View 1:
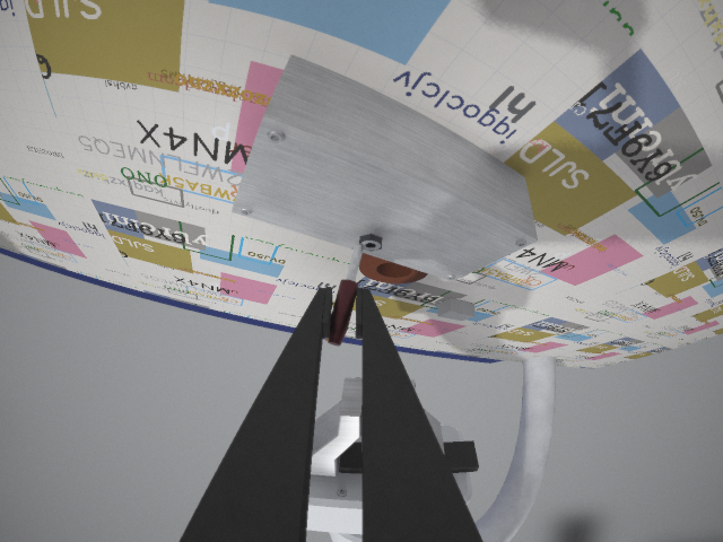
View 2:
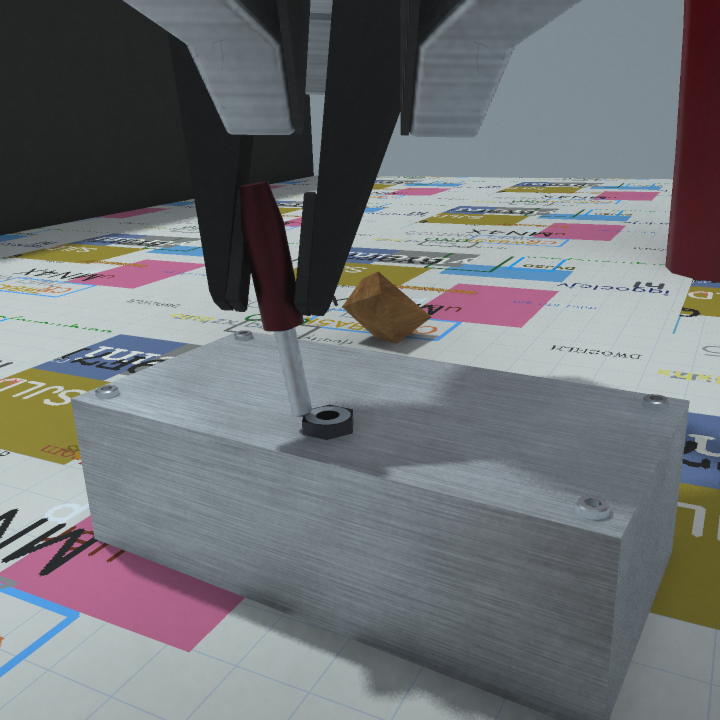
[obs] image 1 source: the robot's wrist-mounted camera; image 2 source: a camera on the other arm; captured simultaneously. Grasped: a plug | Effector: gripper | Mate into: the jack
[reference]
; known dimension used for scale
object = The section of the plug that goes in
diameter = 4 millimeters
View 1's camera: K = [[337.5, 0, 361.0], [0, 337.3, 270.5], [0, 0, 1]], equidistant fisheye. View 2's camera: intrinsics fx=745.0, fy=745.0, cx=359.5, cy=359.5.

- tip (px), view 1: (359, 245)
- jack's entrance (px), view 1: (370, 245)
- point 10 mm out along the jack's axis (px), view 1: (368, 266)
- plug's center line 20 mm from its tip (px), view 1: (348, 287)
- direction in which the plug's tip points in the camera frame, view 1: [0.22, -0.89, 0.40]
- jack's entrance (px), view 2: (327, 415)
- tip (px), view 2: (302, 414)
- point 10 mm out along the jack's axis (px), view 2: (325, 366)
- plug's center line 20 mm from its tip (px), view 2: (281, 314)
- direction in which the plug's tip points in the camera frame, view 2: [0.17, 0.94, 0.31]
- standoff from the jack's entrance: 0.3 mm
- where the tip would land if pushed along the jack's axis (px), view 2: (302, 415)
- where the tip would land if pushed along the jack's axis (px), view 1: (359, 244)

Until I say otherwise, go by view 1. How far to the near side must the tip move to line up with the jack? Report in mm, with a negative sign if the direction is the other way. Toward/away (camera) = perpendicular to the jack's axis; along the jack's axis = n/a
+0.3

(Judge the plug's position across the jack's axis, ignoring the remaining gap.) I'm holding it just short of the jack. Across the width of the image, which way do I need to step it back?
To the right.

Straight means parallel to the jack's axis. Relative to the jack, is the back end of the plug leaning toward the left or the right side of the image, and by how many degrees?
Toward the left side, 7.8 degrees

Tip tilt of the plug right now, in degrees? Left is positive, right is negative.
-7.8°
